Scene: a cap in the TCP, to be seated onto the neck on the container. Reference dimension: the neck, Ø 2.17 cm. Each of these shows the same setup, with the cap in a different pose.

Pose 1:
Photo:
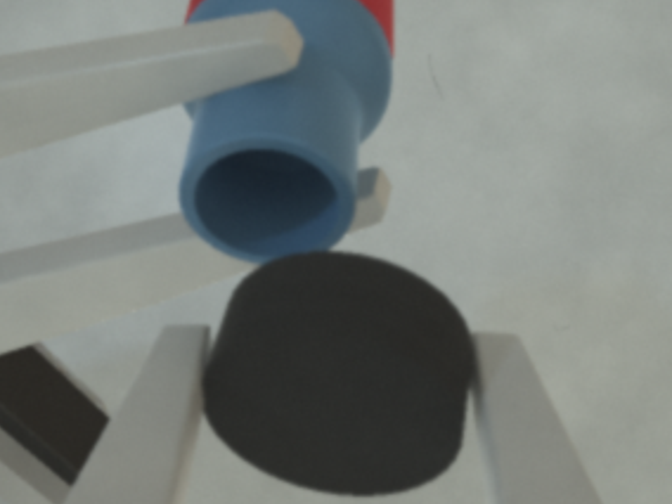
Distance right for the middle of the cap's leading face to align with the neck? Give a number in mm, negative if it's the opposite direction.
-10.8

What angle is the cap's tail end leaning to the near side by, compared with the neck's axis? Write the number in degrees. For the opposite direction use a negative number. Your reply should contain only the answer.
0
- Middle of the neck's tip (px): (266, 205)
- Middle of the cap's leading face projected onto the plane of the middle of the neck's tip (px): (353, 228)
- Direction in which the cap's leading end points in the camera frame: [0.18, -0.70, 0.69]
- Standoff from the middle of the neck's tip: 17.8 mm

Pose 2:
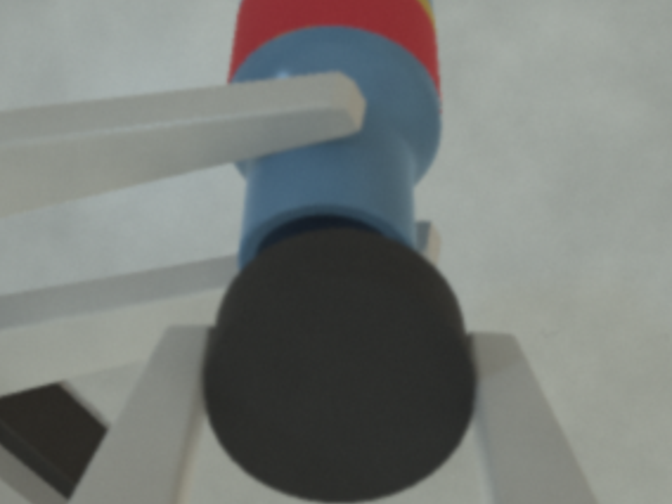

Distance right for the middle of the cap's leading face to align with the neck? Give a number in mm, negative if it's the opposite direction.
-1.7

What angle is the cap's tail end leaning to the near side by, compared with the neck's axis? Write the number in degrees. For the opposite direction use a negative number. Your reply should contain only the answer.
19
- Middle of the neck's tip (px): (327, 266)
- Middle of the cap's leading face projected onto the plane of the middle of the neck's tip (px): (341, 260)
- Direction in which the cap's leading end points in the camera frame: [0.01, -0.46, 0.89]
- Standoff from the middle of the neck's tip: 12.2 mm

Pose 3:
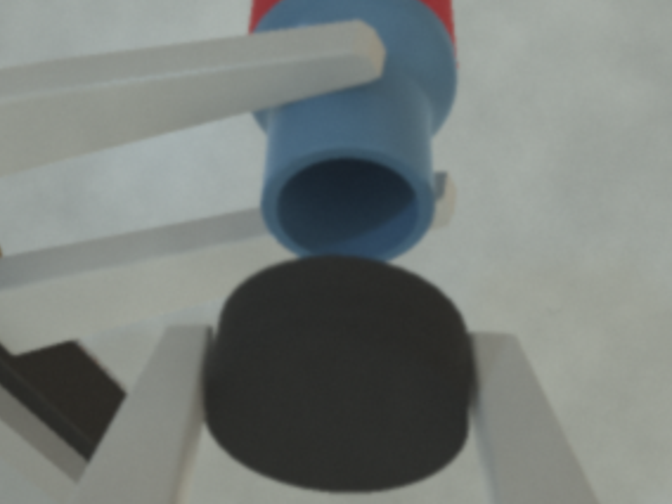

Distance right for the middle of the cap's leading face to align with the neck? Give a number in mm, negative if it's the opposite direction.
0.3

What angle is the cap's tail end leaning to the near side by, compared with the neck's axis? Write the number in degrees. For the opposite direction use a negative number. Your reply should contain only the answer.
0
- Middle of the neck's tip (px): (347, 211)
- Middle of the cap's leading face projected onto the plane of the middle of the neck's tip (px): (345, 214)
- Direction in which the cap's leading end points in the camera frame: [0.08, -0.73, 0.68]
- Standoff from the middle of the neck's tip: 19.7 mm

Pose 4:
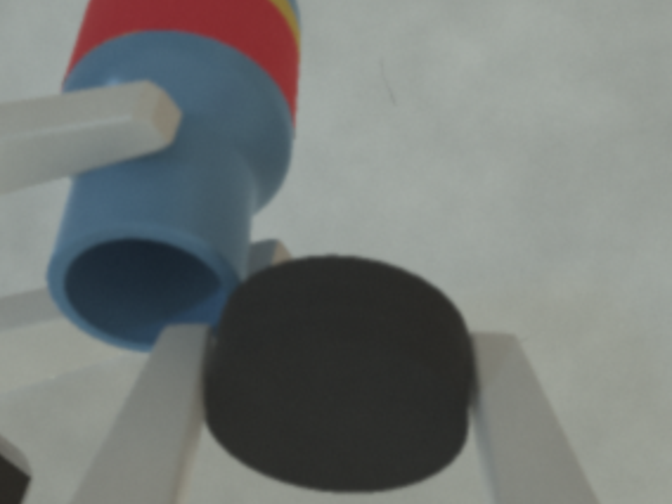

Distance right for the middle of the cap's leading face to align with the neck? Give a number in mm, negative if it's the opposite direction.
-22.3

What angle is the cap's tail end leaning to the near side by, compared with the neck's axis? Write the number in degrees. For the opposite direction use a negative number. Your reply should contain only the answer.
-1
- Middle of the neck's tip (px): (145, 294)
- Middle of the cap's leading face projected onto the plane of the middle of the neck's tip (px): (344, 326)
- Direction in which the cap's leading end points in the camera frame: [0.10, -0.73, 0.68]
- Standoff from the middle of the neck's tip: 1.9 mm

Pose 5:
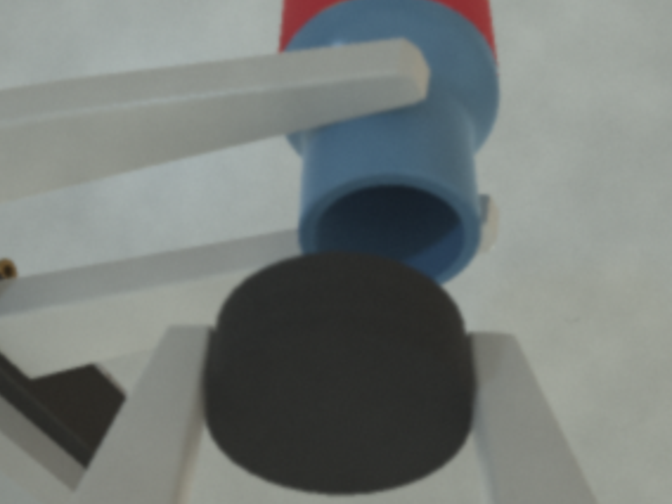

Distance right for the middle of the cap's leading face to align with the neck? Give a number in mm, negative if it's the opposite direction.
5.6

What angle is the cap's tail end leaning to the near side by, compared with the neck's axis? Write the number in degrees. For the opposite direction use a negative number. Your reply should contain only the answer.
3
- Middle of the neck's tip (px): (389, 239)
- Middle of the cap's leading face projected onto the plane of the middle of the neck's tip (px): (342, 256)
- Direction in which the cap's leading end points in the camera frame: [0.03, -0.71, 0.71]
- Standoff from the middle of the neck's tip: 12.6 mm

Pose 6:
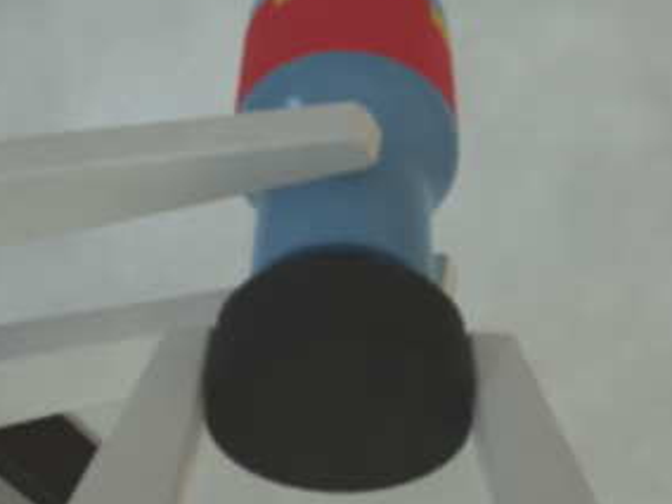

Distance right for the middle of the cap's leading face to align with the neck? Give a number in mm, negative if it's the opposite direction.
0.0

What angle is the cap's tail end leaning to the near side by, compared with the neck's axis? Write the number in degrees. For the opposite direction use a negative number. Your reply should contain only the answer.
0
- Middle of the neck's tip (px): (341, 305)
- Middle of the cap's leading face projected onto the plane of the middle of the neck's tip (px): (341, 305)
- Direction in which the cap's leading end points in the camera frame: [0.03, -0.73, 0.68]
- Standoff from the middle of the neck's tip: 4.9 mm

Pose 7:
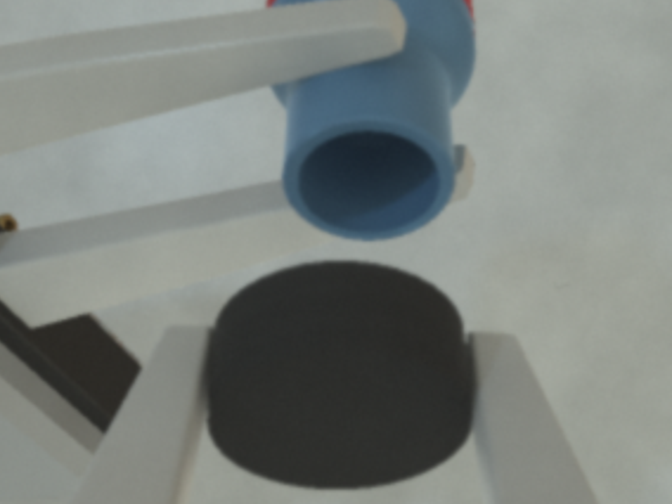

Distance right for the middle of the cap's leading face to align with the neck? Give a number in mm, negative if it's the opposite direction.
3.3

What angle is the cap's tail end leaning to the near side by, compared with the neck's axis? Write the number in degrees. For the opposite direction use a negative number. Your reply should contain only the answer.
-2
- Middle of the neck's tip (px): (368, 184)
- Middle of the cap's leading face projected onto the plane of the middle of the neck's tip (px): (342, 193)
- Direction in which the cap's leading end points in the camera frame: [-0.01, -0.77, 0.64]
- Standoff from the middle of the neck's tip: 23.0 mm

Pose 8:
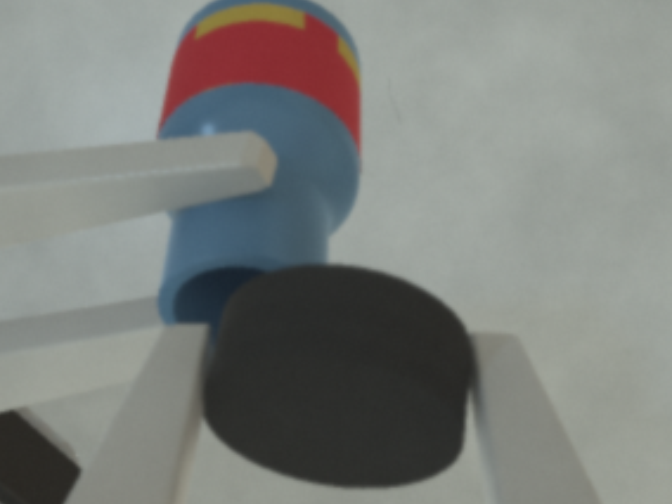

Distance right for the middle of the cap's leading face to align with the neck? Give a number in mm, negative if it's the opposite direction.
-12.6

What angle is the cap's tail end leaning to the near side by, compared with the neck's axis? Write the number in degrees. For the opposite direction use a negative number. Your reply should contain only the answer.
-6
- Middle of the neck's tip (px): (241, 313)
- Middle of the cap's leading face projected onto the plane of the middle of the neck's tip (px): (347, 253)
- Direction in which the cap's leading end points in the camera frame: [0.15, -0.79, 0.60]
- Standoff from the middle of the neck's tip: 13.2 mm
